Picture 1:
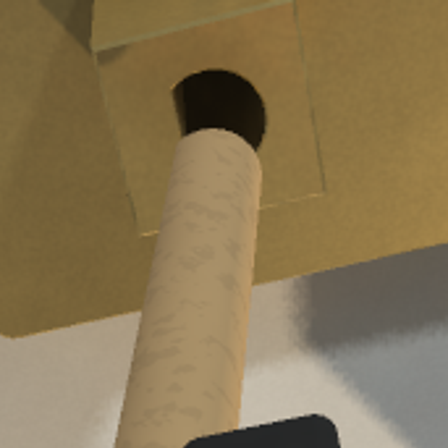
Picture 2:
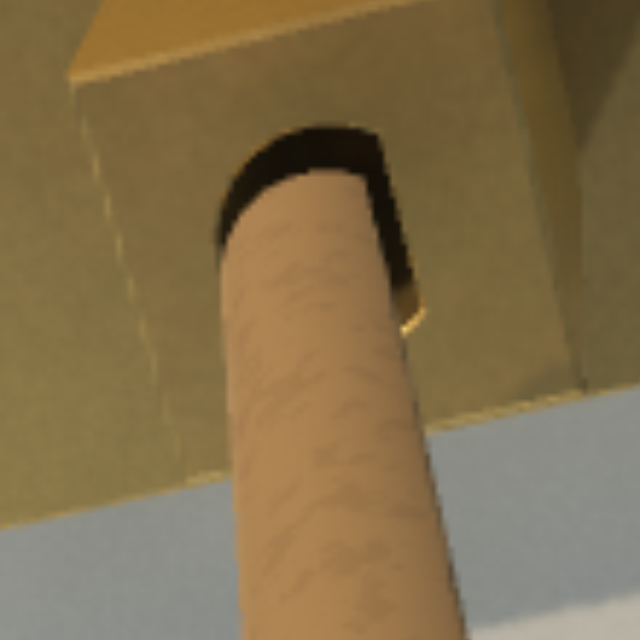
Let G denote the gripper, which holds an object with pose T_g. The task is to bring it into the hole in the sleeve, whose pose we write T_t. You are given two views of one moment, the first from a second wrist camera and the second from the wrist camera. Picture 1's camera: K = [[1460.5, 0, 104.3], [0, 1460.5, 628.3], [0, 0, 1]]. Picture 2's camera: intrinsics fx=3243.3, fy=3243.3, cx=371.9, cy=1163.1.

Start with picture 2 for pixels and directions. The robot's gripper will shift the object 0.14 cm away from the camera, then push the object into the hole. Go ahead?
No. Tilt the object's rear end 5° left and 3° away from the camera, pivoting on its tip. Then make that move, and push it straight in.
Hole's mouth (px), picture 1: (212, 124)
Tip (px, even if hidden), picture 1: (213, 174)
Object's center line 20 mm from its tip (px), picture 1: (197, 273)
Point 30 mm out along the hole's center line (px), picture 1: (227, 258)
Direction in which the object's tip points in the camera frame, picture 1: [0.12, -0.64, 0.76]
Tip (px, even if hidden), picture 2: (325, 274)
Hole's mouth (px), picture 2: (331, 241)
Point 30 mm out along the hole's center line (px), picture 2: (287, 480)
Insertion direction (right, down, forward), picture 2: [0.05, -0.54, 0.84]
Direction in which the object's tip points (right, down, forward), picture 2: [-0.06, -0.52, 0.85]
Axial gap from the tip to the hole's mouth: 0.91 cm
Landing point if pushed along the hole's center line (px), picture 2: (337, 212)
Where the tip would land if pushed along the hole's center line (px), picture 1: (209, 137)
